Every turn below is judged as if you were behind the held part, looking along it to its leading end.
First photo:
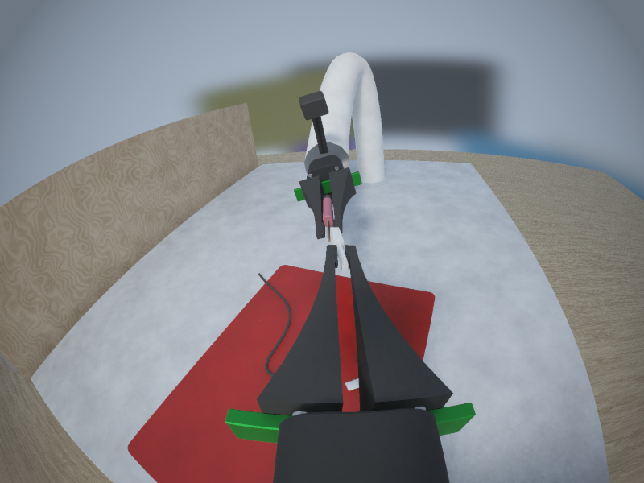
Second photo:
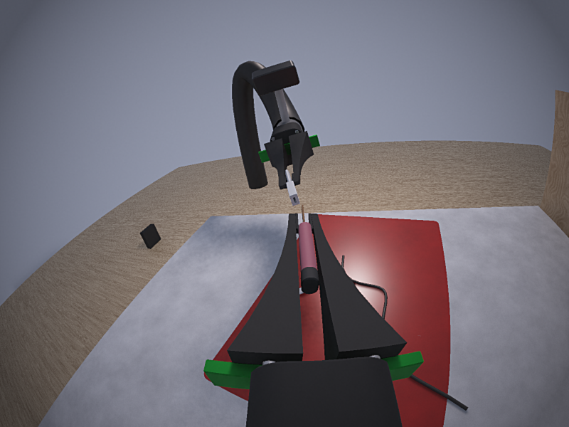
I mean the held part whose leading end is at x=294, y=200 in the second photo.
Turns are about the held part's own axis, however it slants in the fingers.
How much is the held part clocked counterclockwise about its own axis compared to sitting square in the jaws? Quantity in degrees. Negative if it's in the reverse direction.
0
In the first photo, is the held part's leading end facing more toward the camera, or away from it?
Away
